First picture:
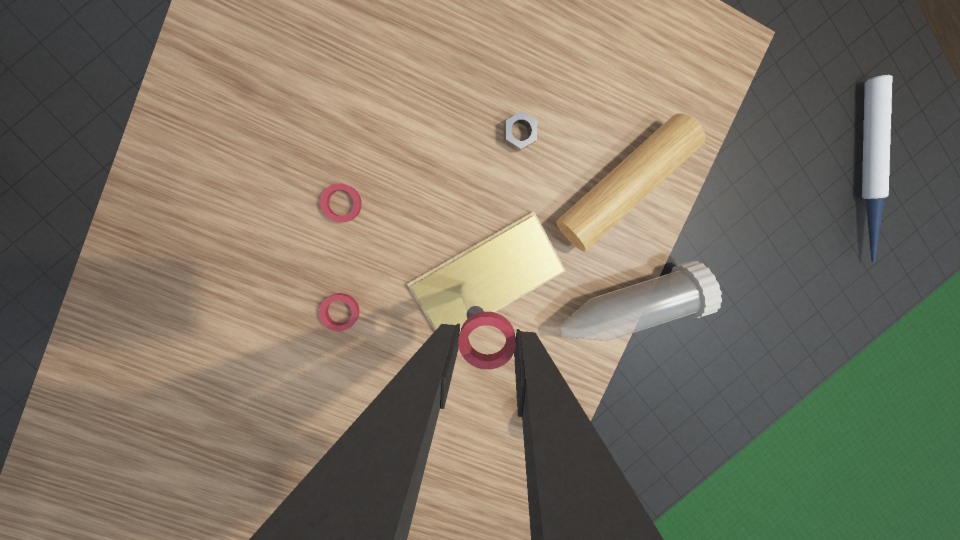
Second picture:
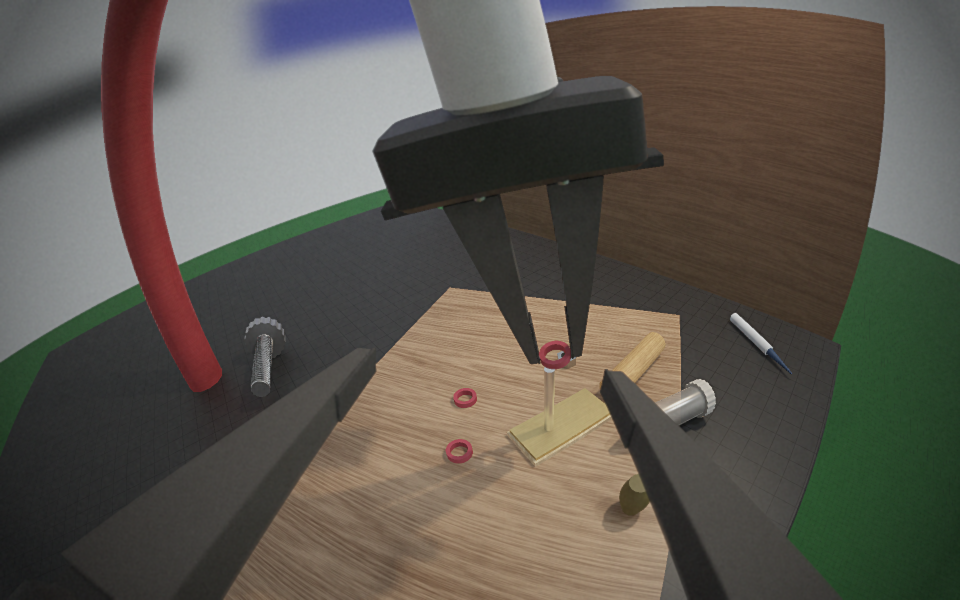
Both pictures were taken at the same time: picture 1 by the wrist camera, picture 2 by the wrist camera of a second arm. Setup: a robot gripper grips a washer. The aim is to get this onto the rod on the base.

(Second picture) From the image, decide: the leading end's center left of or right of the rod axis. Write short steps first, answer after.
Leading end at [555, 357], rod at [549, 369]
Gap along the axis ≈ 13.0 mm
Pushed straight on, it lands at [555, 373]
Its miss has a component of 6.0 px right
Scale that way ≈ 1.55 px/mm
Offset = 6.0 / 1.55 = 3.9 mm
Answer: Right
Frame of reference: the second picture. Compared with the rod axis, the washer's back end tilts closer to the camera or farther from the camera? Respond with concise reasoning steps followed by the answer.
If it were straight, the washer would be seen about 51° from end-on
It's seen about 42° from end-on
Its back end leans 51 - 42 = 9° closer to the camera, so its leading end points farther from the camera
Answer: Closer
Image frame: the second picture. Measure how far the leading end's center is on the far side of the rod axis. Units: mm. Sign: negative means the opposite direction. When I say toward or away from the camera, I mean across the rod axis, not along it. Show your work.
The second picture: leading end at [555, 357], rod at [549, 369]
The first picture: leading end at [487, 337], rod at [475, 314]
Let g be the gap along the axis, d the offset away from the second picture's camera, and s the offset to the right in the second picture
s ≈ 3.8 mm
In the second picture it looks 7.1 mm out along the axis: 0.76 g + 0.65 d - 0.01 s = 7.1
In the first picture it looks 8.7 mm out along the axis: 0.25 g - 0.85 d + 0.46 s = 8.7
Solving: g = 13.1 mm, d = -4.3 mm
Answer: -4.3
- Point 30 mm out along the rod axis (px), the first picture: [483, 338]
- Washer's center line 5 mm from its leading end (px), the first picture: [486, 343]
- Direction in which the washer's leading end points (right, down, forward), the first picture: [0.06, -0.26, 0.96]
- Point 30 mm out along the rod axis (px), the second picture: [549, 331]
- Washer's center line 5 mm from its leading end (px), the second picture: [554, 352]
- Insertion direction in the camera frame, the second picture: [0.10, 0.86, 0.49]
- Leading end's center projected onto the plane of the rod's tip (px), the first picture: [483, 327]
